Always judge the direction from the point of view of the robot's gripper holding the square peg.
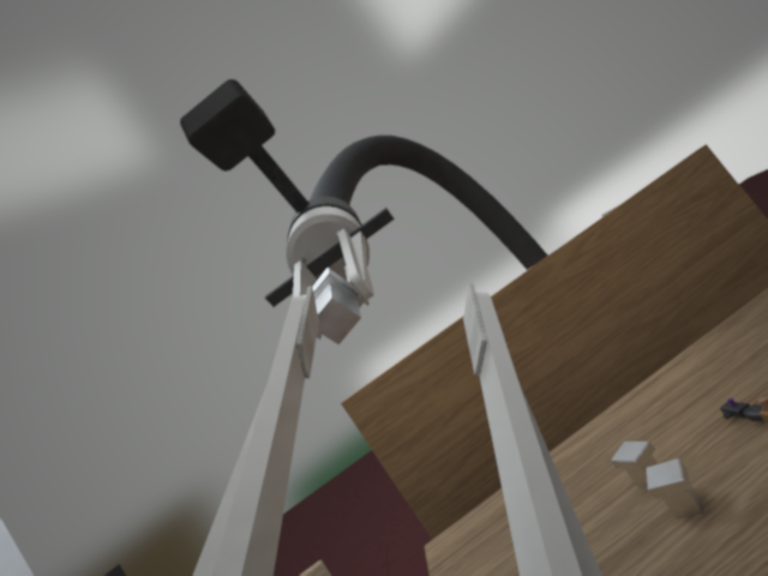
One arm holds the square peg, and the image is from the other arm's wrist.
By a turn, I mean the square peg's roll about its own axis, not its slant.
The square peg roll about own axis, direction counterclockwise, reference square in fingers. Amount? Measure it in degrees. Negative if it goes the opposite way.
-16
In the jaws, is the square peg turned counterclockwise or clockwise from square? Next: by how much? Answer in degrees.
Clockwise, 16 deg
